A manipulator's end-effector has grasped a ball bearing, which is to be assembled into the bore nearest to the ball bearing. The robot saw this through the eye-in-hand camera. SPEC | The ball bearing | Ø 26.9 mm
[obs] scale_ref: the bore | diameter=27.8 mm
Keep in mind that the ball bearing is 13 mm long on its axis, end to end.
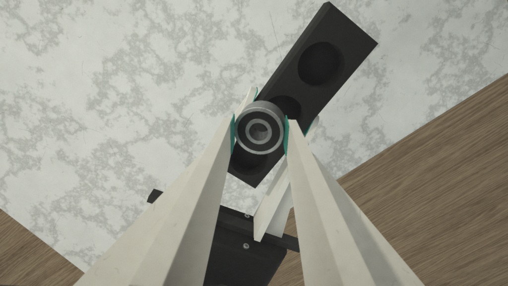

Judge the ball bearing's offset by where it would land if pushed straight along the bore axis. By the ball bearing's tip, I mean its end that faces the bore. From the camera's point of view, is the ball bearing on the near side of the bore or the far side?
The near side.

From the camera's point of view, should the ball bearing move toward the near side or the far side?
Toward the far side.

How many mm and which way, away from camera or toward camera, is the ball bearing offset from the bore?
4.4 mm toward the camera.

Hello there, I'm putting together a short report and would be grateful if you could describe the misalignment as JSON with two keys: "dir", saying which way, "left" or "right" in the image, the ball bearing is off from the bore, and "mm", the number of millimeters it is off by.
{"dir": "left", "mm": 12.2}

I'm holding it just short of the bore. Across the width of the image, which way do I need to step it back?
To the right.

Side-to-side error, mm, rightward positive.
-12.2 mm

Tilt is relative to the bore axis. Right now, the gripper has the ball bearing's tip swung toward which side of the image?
Right

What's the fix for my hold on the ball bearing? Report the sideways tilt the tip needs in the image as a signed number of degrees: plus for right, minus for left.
-8°
